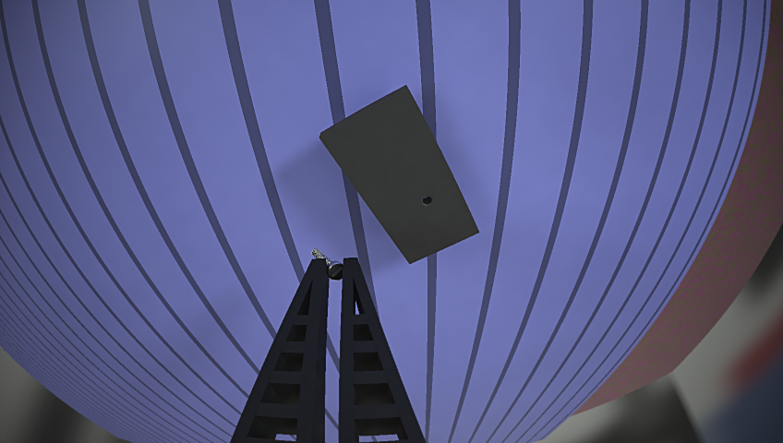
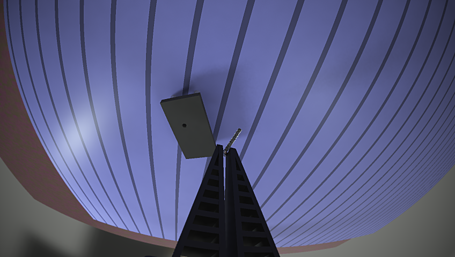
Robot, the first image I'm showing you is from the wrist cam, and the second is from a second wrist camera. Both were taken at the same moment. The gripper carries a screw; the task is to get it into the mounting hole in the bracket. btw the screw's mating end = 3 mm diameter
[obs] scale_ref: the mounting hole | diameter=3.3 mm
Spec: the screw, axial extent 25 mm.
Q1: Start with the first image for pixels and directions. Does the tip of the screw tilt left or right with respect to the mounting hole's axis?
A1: Left

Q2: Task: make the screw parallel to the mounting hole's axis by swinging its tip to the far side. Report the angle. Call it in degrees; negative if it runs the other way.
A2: -25

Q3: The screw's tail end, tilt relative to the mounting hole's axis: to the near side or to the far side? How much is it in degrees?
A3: 25 degrees to the near side

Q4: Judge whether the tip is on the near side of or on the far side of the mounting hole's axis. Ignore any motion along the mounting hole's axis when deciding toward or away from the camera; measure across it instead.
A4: Far side
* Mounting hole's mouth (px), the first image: [427, 201]
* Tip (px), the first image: [315, 252]
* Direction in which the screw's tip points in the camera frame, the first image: [-0.46, -0.16, 0.87]
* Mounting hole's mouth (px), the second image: [184, 125]
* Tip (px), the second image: [240, 129]
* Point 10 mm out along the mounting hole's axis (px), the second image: [182, 133]
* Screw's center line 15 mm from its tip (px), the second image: [230, 144]
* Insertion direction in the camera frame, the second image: [0.02, -0.64, 0.77]
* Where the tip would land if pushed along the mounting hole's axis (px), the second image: [239, 123]
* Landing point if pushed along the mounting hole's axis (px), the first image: [317, 240]

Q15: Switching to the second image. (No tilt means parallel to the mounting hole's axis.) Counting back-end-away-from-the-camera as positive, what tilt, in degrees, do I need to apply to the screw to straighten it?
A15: -21 degrees

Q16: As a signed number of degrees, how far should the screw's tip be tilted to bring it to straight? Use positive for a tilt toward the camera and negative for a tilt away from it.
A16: -21°

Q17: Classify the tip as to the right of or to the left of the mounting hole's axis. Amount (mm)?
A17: 43.3 mm right

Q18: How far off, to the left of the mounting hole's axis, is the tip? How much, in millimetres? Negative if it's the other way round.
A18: -43.3

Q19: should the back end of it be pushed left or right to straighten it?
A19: right
